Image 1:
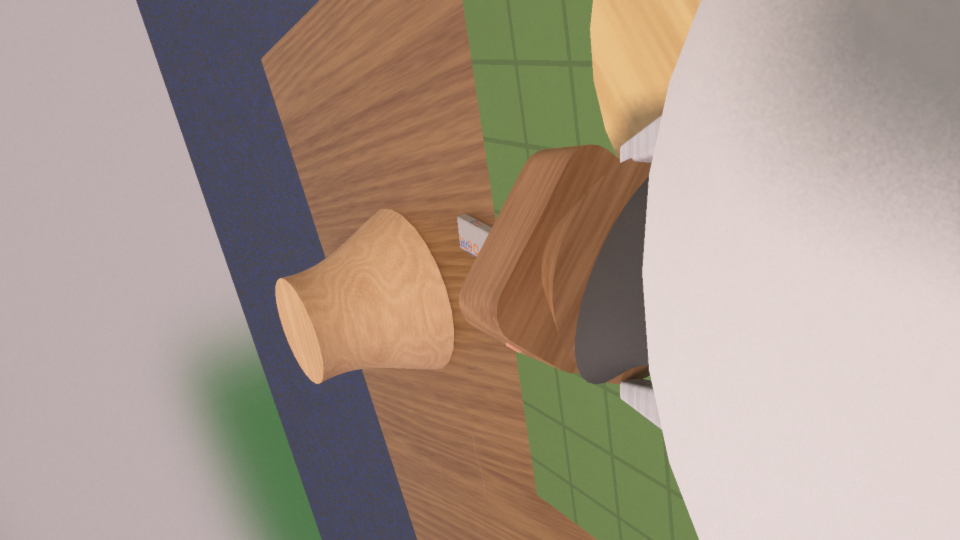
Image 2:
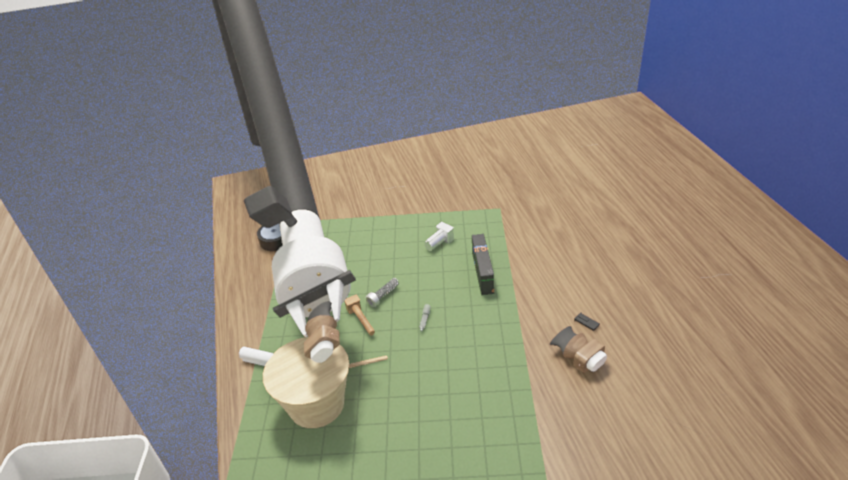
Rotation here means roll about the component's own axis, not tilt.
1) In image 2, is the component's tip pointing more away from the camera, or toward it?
toward

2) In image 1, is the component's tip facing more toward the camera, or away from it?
away

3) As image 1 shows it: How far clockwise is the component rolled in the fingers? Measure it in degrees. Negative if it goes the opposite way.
+27.7

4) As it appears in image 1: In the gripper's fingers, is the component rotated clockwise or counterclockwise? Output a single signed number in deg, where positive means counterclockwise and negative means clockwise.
-27.7
